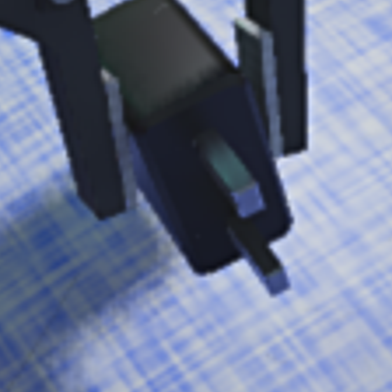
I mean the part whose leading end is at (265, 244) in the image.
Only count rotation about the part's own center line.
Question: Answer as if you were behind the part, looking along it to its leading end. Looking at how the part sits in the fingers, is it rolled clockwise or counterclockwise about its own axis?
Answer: Clockwise
